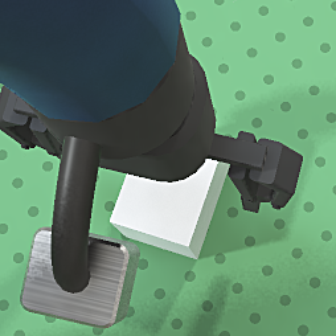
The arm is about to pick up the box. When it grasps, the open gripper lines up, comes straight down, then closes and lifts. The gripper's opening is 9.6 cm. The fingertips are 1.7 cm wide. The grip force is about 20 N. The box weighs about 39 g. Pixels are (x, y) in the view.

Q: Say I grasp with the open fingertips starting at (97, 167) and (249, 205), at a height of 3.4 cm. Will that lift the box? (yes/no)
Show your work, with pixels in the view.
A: Way in: clear.
The fingers overlap it by 1.4 cm from their tips.
Width at the pads: 4.8 cm
Once gripped, the pads press on it head-on.
Weight: about 39 g
Center of mass: (173, 192), 0.2 cm horizontally from the middle of where it's gripped
The pads can hold that.
Answer: yes
